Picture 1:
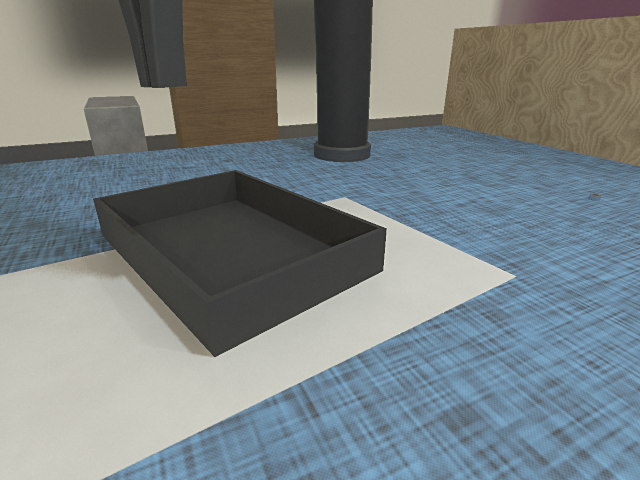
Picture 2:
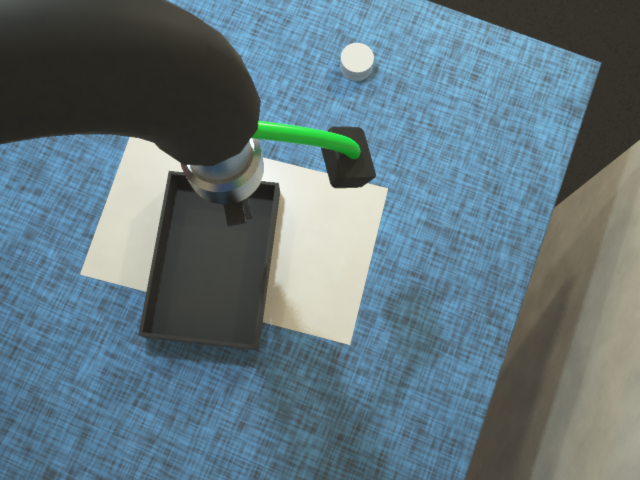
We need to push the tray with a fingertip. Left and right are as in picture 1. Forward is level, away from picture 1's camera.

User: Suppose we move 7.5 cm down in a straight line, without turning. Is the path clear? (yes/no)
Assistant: yes
